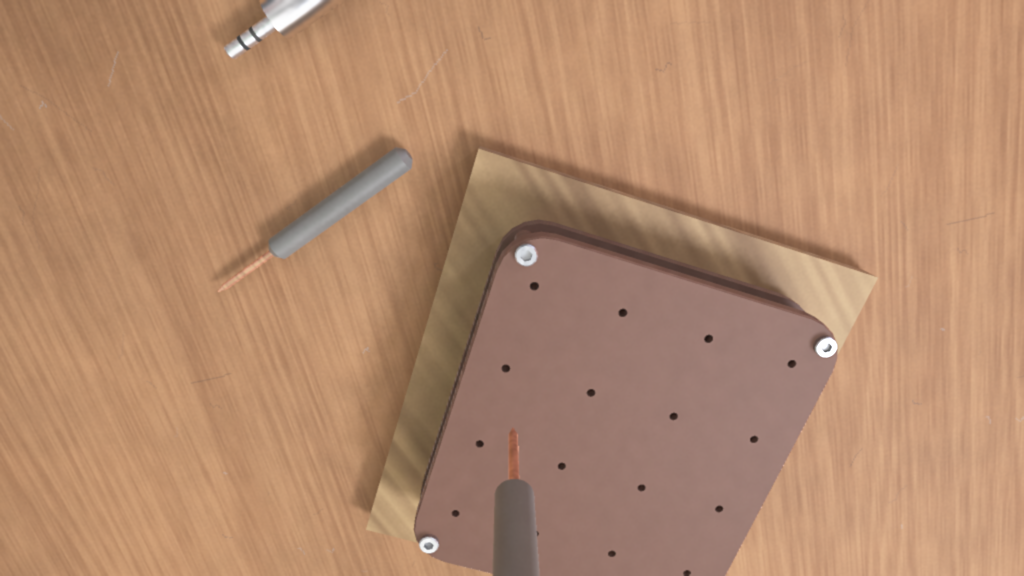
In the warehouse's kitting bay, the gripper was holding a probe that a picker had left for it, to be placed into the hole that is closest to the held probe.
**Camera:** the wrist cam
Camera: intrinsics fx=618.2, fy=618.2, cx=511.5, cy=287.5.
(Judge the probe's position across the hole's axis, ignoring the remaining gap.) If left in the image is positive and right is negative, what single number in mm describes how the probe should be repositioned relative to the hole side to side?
+1.4 mm

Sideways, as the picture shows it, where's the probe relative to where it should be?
Too far right

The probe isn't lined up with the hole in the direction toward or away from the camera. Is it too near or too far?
Too near
